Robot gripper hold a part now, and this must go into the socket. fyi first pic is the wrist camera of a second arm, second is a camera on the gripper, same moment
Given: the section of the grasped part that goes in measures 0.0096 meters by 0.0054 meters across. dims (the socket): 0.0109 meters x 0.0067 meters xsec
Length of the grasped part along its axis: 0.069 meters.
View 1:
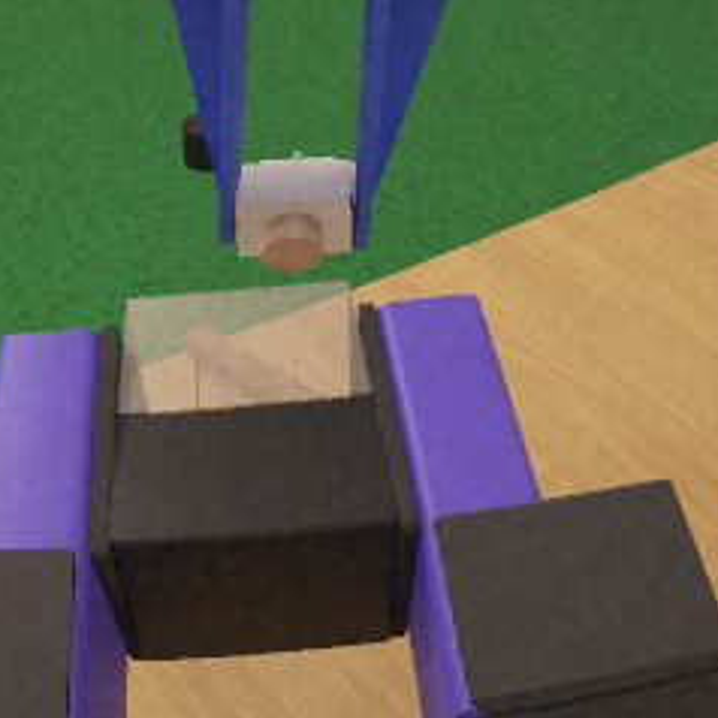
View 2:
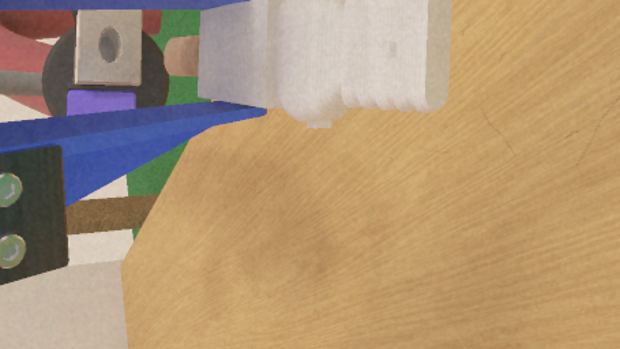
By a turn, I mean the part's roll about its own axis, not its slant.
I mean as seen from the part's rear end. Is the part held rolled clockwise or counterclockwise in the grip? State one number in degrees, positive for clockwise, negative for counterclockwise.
6
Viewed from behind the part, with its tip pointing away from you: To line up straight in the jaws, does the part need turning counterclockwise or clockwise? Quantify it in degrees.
counterclockwise, 6 degrees
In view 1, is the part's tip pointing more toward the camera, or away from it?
toward
